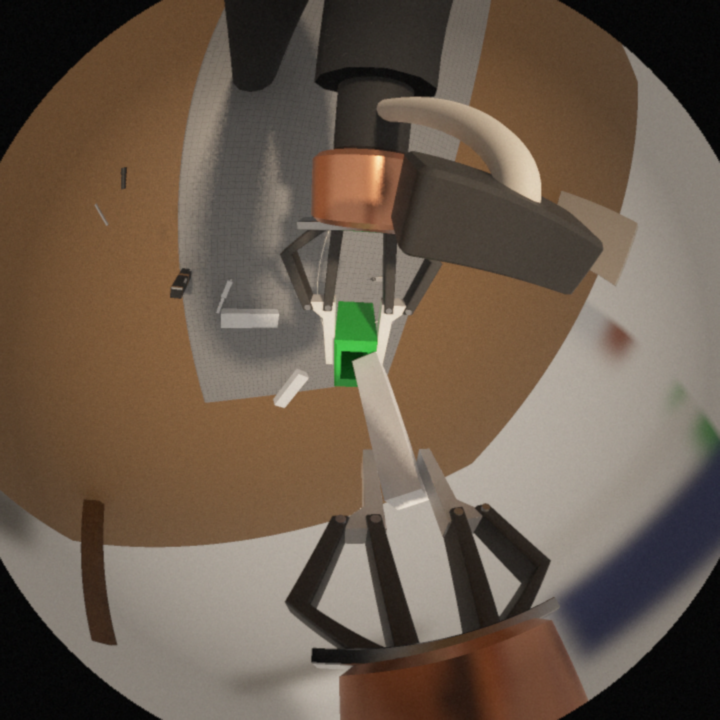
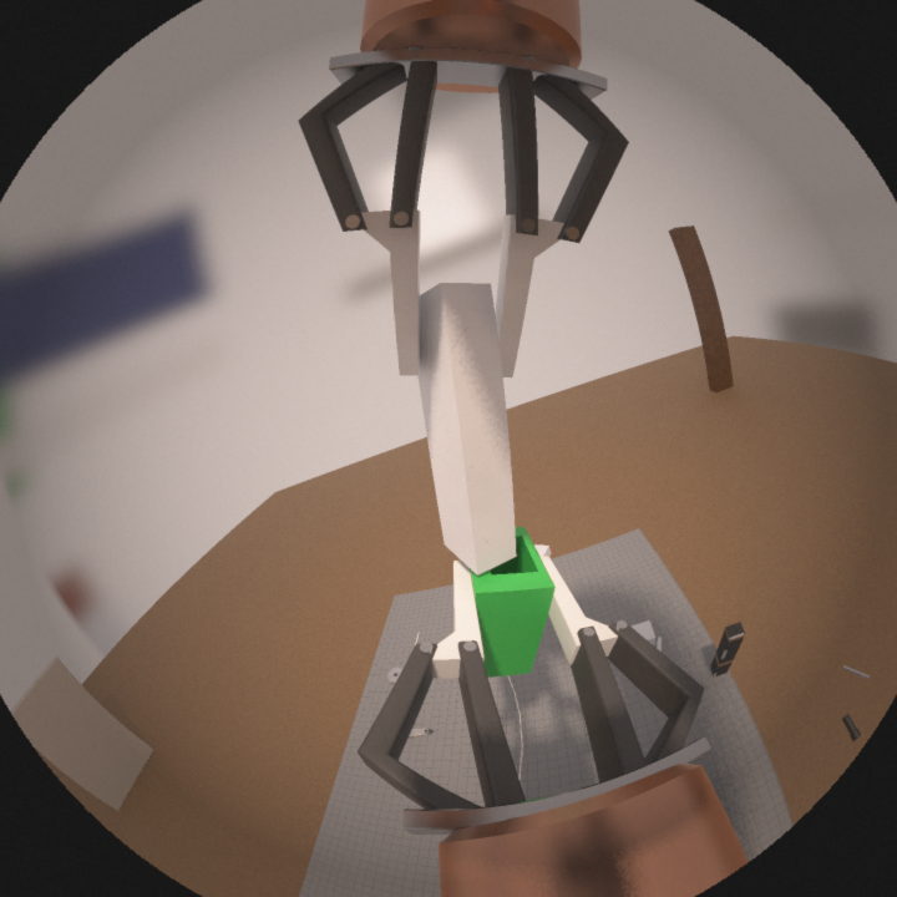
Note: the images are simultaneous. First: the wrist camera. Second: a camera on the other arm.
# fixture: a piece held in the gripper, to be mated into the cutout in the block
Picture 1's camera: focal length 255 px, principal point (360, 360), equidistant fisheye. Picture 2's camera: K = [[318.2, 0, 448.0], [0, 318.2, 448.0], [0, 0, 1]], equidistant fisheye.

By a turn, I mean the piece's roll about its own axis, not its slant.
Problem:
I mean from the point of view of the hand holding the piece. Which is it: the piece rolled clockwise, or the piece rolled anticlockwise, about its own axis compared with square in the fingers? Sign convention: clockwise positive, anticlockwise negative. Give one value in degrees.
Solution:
-25
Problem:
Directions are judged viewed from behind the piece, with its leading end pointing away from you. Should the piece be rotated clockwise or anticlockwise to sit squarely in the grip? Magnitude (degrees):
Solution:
Clockwise, 25°
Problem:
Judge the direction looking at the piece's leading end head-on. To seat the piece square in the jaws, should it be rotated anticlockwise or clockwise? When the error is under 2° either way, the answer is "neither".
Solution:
Anticlockwise
